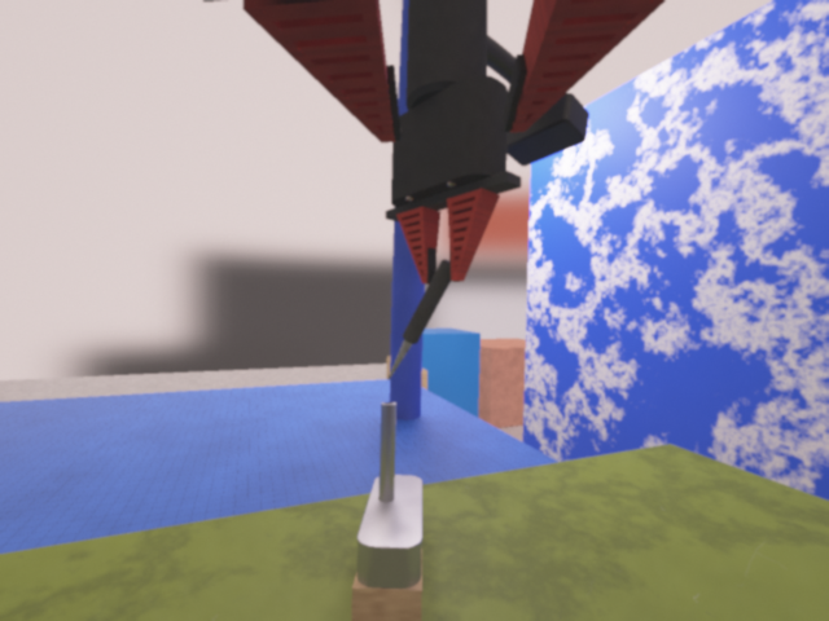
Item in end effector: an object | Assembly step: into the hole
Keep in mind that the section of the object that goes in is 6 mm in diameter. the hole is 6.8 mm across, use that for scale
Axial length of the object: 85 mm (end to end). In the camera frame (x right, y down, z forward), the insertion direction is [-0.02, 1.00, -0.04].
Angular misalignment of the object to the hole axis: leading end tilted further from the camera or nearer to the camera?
Further
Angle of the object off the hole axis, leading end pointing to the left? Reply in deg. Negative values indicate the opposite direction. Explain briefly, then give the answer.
Leading end at [388, 379]
50 mm back along its center line: [423, 314]
If it were straight, that would be at [390, 301]
The difference has a component of 32.3 px to the right
At about 1.61 px/mm, that's 32.3 / 1.61 = 20.1 mm
Its rear end leans asin(20.1 / 50) = 24° that way, so its leading end points to the left
Answer: 24
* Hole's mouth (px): [388, 403]
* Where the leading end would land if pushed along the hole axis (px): [387, 403]
